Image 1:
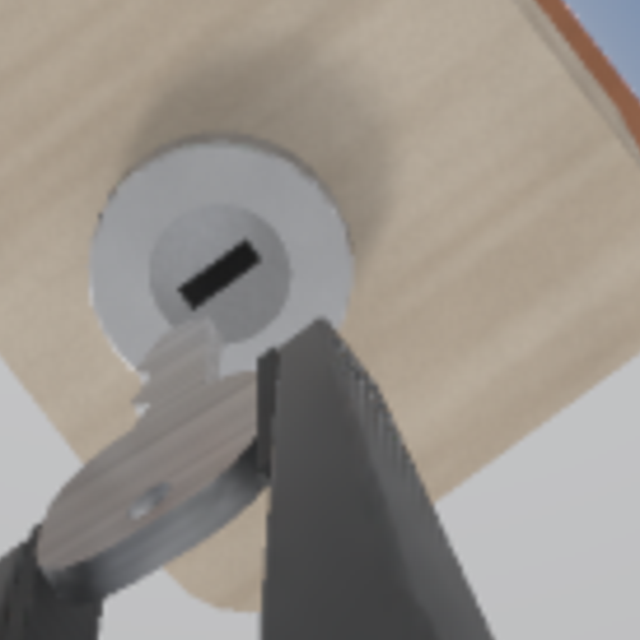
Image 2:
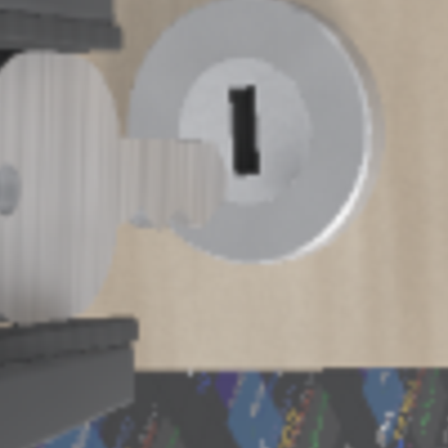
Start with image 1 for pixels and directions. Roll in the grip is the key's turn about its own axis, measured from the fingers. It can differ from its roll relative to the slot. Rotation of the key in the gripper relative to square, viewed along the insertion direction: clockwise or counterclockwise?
Clockwise
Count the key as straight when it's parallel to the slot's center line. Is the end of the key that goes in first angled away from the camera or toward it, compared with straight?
away
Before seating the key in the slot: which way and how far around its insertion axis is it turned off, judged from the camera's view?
clockwise 6°
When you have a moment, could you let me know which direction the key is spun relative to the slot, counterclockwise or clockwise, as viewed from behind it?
Clockwise
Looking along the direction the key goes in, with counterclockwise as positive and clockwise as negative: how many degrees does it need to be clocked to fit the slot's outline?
6°
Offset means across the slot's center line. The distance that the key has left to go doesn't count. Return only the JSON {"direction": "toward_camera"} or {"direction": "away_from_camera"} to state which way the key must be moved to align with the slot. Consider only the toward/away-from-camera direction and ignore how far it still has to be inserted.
{"direction": "toward_camera"}
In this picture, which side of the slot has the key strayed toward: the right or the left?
It has strayed toward the left.
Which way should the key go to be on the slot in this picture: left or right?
right
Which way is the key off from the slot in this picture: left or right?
left
